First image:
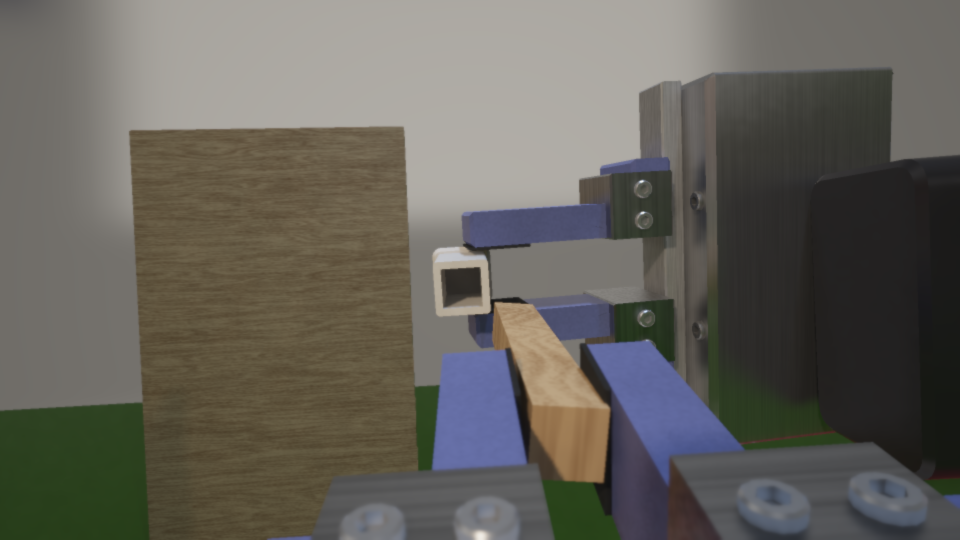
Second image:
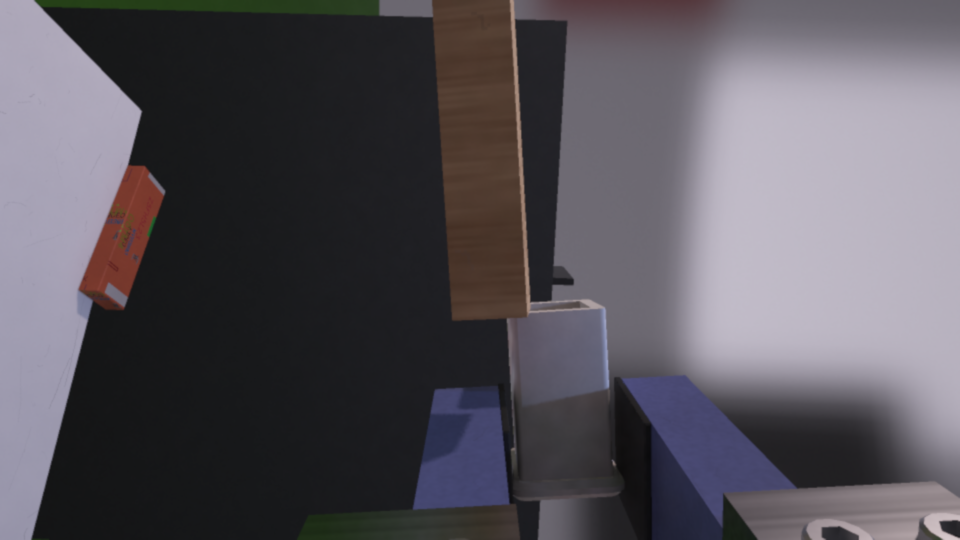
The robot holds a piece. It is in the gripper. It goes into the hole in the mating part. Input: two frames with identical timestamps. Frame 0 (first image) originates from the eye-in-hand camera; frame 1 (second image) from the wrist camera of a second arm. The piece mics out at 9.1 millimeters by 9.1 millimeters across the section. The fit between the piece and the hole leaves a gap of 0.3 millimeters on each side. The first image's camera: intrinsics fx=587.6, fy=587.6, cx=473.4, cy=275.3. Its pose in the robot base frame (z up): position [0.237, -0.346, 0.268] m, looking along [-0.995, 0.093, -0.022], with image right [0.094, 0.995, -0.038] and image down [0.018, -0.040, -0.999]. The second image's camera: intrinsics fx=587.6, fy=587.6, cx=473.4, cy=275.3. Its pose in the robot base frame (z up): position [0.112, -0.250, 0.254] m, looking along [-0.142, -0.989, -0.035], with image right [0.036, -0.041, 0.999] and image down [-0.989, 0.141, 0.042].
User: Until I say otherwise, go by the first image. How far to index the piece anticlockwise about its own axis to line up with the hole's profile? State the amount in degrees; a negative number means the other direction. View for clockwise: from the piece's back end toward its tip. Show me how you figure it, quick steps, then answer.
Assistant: Across its tip, its midline runs from [493, 321] to [531, 323]
Matched to the hole, that would run from [493, 323] to [531, 320]
So it's rolled about 7° clockwise
=> 7

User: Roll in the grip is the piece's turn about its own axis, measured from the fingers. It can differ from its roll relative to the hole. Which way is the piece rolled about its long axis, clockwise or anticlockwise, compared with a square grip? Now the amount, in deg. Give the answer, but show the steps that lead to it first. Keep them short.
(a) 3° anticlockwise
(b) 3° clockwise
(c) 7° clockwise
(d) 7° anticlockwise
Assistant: Across its tip, its midline runs from [493, 321] to [531, 323]
Square in the fingers, that would run from [493, 323] to [531, 320]
So it's rolled about 7° clockwise
=> c

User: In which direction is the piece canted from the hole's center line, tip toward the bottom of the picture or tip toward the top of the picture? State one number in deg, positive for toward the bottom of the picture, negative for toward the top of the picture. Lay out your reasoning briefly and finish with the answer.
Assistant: Tip at [512, 322]
50 mm back along its center line: [541, 385]
If it were straight, that would be at [536, 385]
The difference has a component of 0.4 px toward the top of the picture
At about 6.18 px/mm, that's 0.4 / 6.18 = 0.1 mm
Its back end leans asin(0.1 / 50) = 0° that way
=> 0

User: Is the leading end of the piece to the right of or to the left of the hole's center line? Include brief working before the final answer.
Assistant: Tip at [512, 322], hole at [461, 288]
Gap along the axis ≈ 0.8 mm
Pushed straight in, it lands at [512, 321]
Its miss has a component of 50.4 px to the right
Scale that way ≈ 4.14 px/mm
Offset = 50.4 / 4.14 = 12.2 mm
=> Right

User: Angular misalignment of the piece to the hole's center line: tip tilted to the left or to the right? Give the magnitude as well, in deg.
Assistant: Left, 1°

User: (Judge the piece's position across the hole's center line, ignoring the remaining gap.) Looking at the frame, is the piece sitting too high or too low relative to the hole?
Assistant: Too low

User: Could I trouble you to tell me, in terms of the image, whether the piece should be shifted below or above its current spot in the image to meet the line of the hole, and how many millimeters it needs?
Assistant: Above, 8.2 mm
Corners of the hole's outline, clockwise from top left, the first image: [440, 269], [480, 266], [483, 306], [443, 309]
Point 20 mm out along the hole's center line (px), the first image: [460, 301]
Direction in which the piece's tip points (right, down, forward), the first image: [-0.03, -0.12, 0.99]
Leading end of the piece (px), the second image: [493, 313]
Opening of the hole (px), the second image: [552, 306]
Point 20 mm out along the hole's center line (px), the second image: [545, 170]
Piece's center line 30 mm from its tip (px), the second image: [479, 75]
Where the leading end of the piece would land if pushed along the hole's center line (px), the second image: [493, 319]
